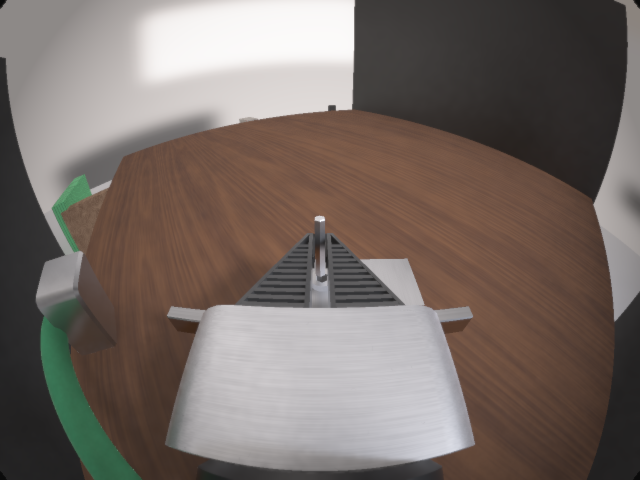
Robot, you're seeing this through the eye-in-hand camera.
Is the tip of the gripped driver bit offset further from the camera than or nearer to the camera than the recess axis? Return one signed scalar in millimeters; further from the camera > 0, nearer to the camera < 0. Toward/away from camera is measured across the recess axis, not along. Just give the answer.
0.6
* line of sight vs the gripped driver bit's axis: 49 degrees

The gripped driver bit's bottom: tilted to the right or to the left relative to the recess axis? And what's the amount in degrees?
0 degrees

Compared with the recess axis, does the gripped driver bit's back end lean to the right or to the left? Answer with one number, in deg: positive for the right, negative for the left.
0
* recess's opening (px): [322, 277]

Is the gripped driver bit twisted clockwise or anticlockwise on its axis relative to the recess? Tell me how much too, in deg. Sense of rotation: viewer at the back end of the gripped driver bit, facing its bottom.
Unclear from this view: somewhere between 7 degrees clockwise and 25 degrees anticlockwise. I'd look again from closer, or from another side.
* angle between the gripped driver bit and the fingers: 94 degrees
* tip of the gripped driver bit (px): [320, 273]
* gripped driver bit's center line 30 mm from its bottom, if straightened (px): [320, 230]
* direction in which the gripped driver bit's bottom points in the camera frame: [0.01, 0.84, 0.55]
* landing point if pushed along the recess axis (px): [320, 276]
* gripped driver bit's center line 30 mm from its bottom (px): [319, 228]
